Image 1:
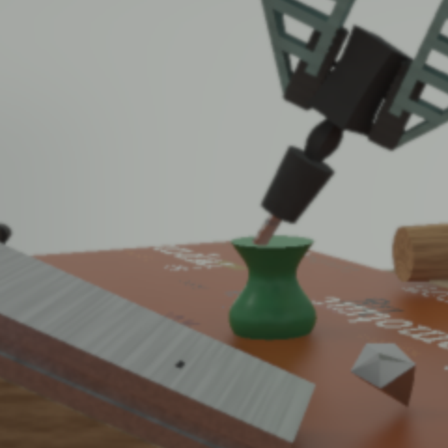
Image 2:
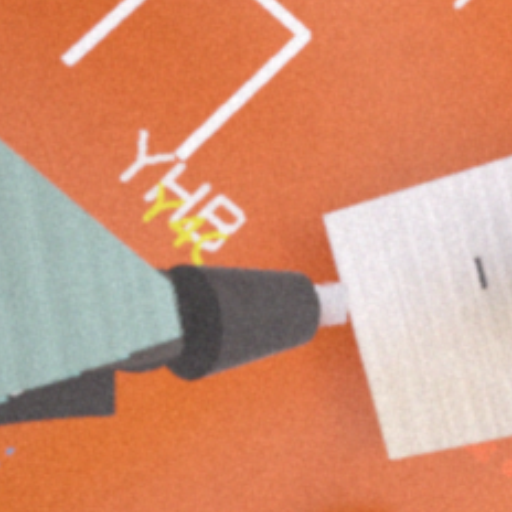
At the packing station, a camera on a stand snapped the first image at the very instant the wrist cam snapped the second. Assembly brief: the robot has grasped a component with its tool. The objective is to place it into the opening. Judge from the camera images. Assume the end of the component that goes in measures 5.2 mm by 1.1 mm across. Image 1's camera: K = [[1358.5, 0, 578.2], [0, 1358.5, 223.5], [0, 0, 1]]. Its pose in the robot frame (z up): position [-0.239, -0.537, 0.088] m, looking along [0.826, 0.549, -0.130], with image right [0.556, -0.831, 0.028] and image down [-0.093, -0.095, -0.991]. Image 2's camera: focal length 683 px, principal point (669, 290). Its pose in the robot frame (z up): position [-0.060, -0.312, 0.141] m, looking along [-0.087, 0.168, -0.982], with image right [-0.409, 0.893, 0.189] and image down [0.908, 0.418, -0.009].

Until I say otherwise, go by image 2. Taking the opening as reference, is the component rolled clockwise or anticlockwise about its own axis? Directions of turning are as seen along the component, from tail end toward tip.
Clockwise
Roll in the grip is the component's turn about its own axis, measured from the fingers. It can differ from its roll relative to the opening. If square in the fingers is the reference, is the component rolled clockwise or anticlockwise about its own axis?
Clockwise
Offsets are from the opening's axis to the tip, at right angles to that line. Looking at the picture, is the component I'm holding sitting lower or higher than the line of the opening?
lower
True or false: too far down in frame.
True
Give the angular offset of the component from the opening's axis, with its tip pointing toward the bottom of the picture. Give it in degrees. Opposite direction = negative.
+1.5
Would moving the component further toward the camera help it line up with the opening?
Yes
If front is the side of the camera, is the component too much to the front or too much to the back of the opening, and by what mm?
Too much to the back, 3.7 mm.
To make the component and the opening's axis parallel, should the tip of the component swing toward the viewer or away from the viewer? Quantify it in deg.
Away, 6.6°
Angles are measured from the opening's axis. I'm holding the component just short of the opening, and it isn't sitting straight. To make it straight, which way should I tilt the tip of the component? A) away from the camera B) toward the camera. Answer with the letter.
A
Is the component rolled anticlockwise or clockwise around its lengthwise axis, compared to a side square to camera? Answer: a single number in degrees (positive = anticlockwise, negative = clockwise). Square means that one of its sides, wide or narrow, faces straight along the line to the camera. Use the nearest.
-15.2
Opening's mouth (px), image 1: (180, 364)
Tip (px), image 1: (259, 243)
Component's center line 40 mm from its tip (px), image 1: (364, 76)
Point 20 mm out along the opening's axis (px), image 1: (222, 276)
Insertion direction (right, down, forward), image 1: [-0.44, 0.89, 0.08]
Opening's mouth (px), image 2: (480, 273)
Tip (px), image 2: (344, 302)
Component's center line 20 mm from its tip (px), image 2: (188, 322)
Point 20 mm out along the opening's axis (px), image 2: (409, 283)
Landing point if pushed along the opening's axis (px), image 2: (462, 283)
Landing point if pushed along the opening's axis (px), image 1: (198, 371)
